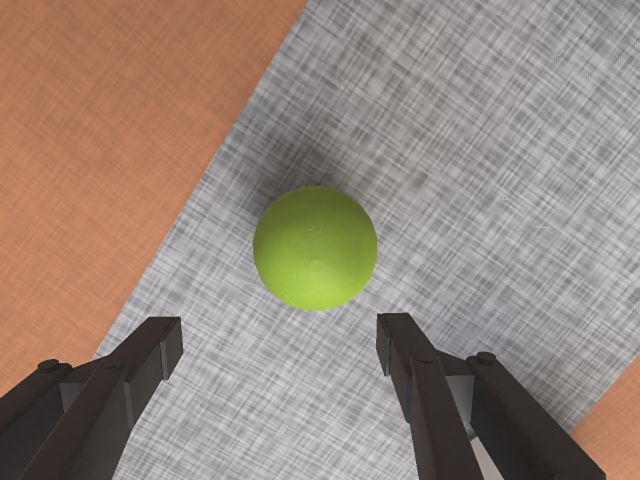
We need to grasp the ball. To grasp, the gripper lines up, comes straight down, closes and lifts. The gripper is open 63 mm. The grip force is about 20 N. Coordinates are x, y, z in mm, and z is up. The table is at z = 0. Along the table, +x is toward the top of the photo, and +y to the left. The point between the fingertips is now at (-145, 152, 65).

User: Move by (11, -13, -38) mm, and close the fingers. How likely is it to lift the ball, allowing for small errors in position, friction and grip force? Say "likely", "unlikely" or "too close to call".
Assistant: likely
